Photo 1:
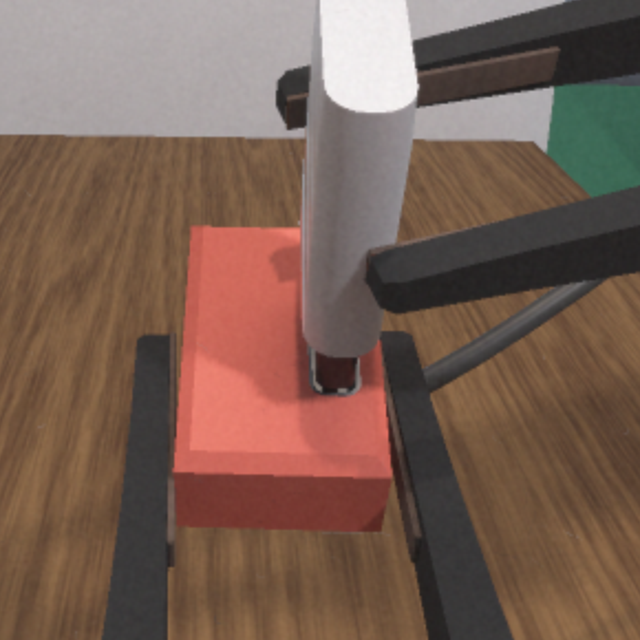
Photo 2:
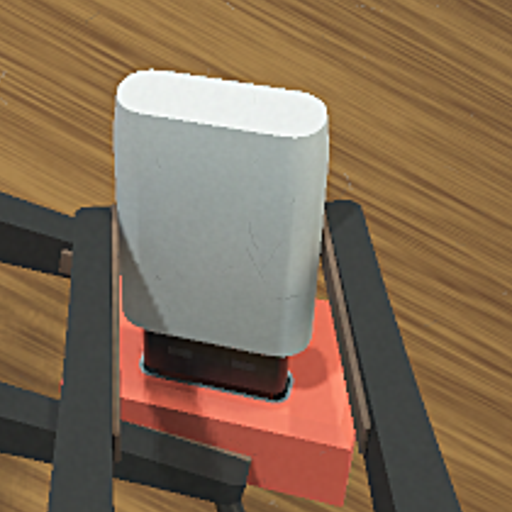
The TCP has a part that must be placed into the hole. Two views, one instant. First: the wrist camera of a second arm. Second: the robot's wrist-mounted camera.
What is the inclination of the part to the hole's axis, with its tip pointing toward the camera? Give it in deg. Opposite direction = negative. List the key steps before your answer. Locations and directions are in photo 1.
Tip at (332, 325)
50 mm back along its center line: (365, 33)
If it were straight, that would be at (365, 30)
The difference has a component of 2.5 px toward the camera
At about 5.43 px/mm, that's 2.5 / 5.43 = 0.5 mm
Its tail end leans asin(0.5 / 50) = 1° that way, so its tip points away from the camera
So: -1
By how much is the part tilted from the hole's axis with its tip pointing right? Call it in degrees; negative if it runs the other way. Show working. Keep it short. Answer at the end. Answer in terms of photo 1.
Tip at (332, 325)
50 mm back along its center line: (365, 33)
If it were straight, that would be at (365, 30)
The difference has a component of 0.2 px right
At about 9.34 px/mm, that's 0.2 / 9.34 = 0.0 mm
Its tail end leans asin(0.0 / 50) = 0° that way
So: 0
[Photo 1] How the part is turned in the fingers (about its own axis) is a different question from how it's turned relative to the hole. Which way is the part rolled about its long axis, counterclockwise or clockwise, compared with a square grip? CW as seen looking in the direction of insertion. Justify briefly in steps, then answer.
Across its tip, its midline runs from (313, 325) to (351, 326)
Square in the fingers, that would run from (314, 330) to (349, 321)
So it's rolled about 18° clockwise
So: Clockwise
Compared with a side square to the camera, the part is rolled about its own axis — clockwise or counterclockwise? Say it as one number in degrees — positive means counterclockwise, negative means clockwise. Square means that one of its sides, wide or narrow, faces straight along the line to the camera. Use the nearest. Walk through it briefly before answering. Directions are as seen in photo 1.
Across its tip, its midline runs from (313, 325) to (351, 326)
Square to the camera, that would run from (313, 323) to (351, 328)
So it's rolled about 7° counterclockwise
So: 7
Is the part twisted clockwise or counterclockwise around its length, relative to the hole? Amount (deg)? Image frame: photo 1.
0°
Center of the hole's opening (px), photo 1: (332, 328)
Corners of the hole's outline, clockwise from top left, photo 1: (309, 270), (349, 271), (357, 393), (313, 392)
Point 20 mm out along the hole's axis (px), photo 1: (343, 230)
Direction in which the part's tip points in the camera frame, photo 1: [0.00, 0.69, 0.73]
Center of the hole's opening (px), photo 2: (215, 372)
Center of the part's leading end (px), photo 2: (215, 367)
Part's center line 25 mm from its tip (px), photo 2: (217, 247)
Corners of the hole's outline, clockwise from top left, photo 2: (150, 342), (292, 373), (284, 403), (139, 370)
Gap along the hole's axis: 0.8 mm
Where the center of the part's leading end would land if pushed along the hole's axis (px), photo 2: (215, 371)
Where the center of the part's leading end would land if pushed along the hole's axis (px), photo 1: (331, 329)
